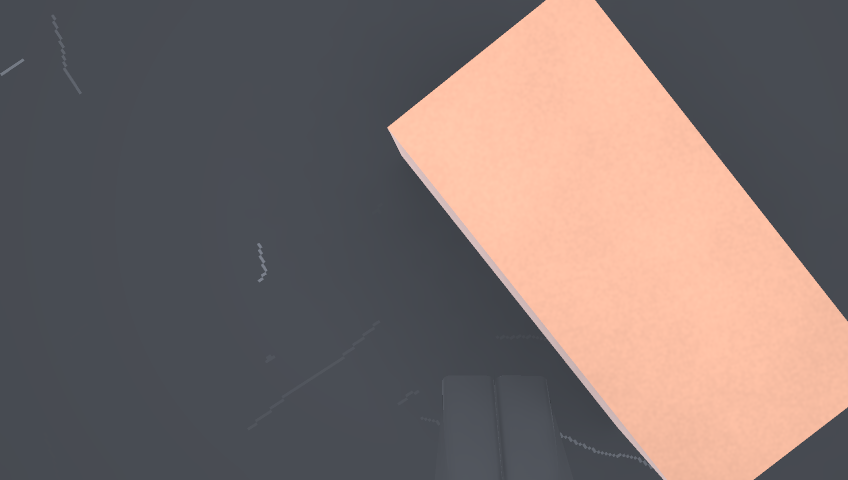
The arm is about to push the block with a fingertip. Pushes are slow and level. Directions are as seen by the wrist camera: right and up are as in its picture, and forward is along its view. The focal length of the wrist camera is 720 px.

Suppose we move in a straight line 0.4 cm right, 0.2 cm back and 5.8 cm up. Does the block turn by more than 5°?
Yes
